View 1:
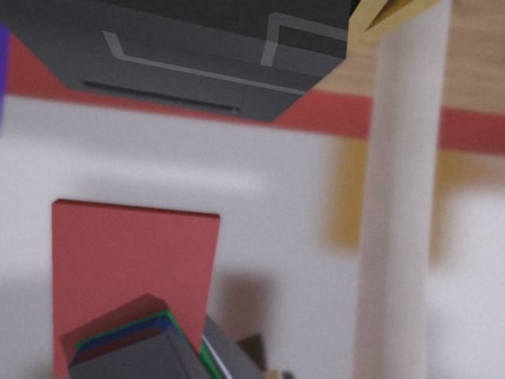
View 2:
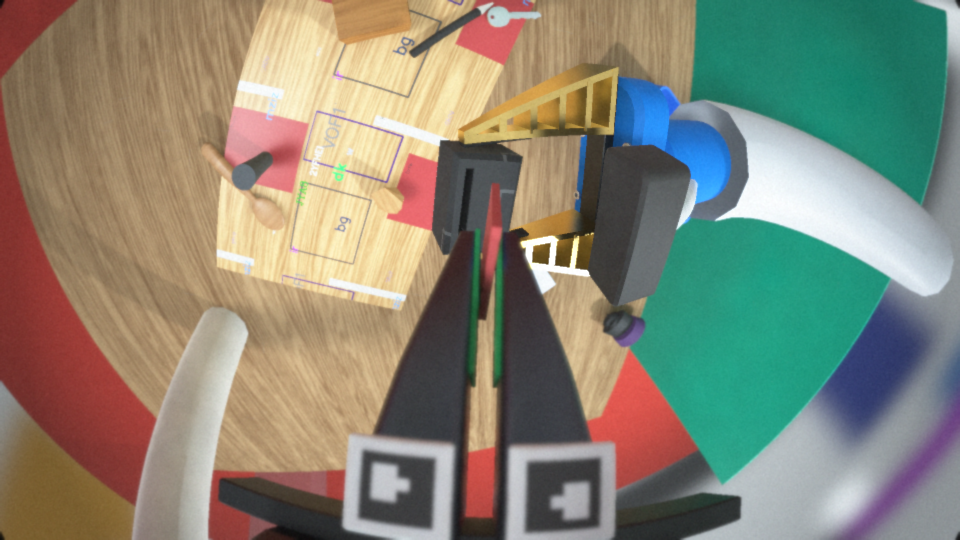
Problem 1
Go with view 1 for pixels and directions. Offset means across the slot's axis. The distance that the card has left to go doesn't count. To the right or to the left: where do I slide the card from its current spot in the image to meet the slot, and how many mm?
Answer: To the right, 1.4 mm
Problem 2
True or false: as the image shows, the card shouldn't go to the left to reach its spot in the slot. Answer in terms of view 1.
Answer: True
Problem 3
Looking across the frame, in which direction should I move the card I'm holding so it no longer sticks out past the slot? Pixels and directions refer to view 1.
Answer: To the right.
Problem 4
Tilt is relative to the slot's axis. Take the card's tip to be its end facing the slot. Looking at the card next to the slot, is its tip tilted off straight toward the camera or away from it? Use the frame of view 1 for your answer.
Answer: Its tip is tilted off toward the camera.
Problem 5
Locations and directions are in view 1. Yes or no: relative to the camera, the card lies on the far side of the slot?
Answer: No
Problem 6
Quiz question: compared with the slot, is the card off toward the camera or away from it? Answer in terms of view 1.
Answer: Toward it
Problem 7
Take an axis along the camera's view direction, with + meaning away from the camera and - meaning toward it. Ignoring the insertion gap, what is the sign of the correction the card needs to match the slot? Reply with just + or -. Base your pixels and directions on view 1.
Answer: +
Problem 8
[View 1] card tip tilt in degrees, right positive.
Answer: -2
